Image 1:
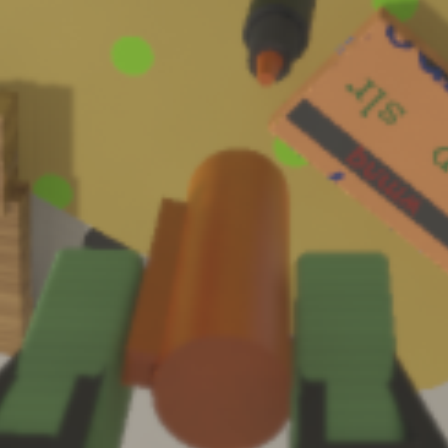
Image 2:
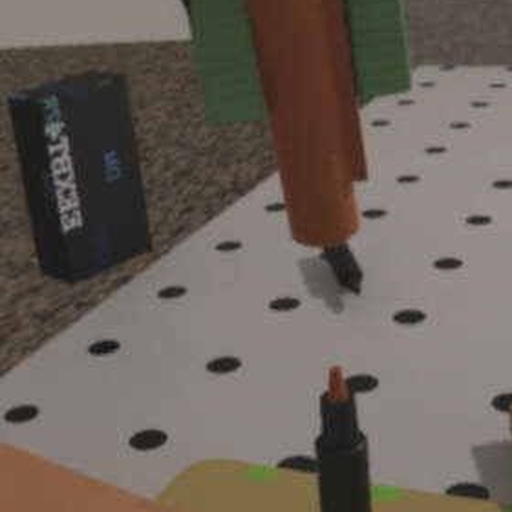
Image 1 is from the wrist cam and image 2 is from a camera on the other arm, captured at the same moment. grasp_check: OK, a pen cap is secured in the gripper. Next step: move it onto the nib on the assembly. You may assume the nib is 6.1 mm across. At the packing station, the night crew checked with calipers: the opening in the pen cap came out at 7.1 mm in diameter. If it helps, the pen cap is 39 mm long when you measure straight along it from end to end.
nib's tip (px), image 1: (265, 80)
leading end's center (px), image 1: (238, 194)
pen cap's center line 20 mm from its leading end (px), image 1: (231, 282)
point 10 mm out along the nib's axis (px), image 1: (256, 119)
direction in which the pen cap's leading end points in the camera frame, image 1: [-0.04, -0.26, 0.97]
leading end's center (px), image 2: (325, 230)
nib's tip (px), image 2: (335, 368)
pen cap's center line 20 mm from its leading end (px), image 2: (303, 105)
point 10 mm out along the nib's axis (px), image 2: (330, 309)
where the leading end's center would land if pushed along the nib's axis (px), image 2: (336, 359)
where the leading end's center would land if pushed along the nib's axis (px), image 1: (260, 101)
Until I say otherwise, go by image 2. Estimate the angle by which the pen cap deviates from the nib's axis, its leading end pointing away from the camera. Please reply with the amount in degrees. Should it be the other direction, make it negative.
9
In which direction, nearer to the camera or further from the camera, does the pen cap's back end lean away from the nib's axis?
nearer
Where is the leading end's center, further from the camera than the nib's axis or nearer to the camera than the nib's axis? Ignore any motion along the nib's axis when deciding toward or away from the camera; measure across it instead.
further
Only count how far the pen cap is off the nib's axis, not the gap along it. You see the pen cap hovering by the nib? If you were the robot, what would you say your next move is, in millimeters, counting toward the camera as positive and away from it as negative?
+2.8 mm
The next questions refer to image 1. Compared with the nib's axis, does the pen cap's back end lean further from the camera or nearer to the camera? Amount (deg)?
9° nearer
